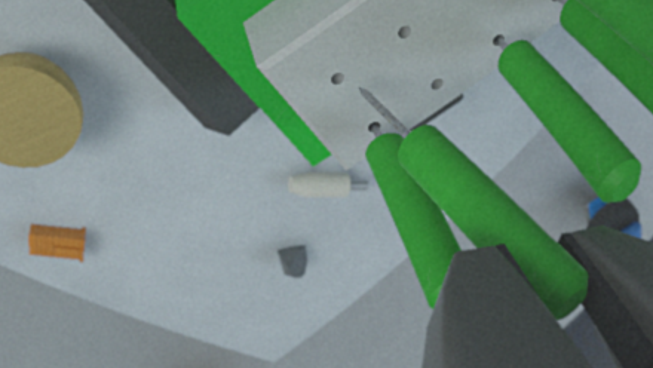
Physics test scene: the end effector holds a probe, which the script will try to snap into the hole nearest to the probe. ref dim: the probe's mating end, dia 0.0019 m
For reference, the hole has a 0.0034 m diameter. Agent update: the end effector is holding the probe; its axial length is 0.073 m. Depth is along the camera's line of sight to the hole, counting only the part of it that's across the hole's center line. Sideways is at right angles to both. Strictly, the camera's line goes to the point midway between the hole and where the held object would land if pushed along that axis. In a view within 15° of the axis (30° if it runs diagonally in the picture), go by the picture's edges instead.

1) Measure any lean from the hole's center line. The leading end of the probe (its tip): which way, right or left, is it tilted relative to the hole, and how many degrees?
Left, 12°
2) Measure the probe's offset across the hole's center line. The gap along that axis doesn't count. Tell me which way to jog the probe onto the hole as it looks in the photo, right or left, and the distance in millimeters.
Left, 3.5 millimeters
